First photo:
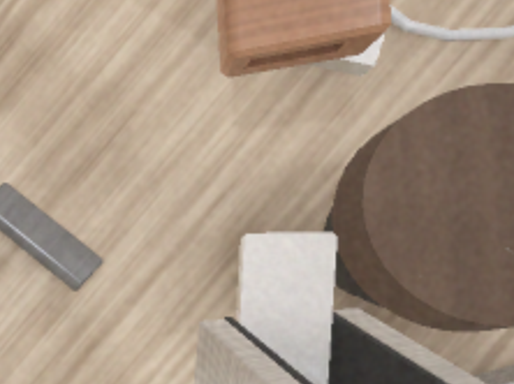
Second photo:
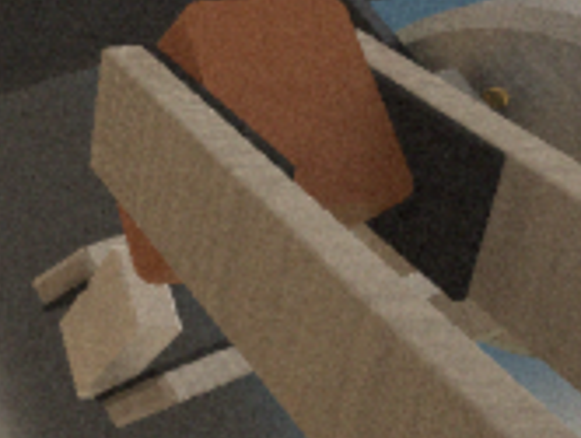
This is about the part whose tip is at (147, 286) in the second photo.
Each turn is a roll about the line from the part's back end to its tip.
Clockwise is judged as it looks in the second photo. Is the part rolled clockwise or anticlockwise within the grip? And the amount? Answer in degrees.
Clockwise, 19.4°
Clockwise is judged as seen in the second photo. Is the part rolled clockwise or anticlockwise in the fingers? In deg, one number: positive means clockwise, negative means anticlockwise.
19.4
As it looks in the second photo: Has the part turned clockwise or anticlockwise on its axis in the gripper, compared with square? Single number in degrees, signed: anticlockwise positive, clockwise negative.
-19.4
